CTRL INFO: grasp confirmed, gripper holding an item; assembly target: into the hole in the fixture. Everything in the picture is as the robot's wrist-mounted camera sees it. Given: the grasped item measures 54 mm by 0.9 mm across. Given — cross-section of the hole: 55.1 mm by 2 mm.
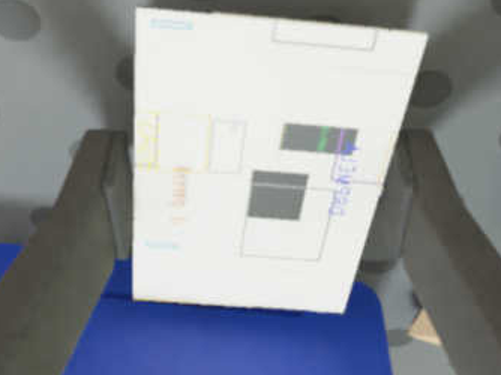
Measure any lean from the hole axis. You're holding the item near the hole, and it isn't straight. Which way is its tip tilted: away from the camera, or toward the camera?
toward

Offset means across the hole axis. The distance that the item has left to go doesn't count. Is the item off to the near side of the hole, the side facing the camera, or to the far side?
near

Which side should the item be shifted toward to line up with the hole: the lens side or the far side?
the far side

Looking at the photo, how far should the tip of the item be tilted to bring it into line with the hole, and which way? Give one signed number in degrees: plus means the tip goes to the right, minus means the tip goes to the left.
-4°

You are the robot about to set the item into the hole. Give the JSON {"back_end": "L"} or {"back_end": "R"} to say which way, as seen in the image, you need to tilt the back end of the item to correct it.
{"back_end": "R"}
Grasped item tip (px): [239, 304]
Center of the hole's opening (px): [201, 304]
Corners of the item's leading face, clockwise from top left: [139, 296], [336, 309], [337, 312], [138, 299]
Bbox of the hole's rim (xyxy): [99, 290, 300, 317]
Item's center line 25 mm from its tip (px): [249, 240]
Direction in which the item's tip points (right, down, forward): [-0.11, 0.80, 0.59]
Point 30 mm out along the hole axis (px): [217, 234]
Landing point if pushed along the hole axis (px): [234, 322]
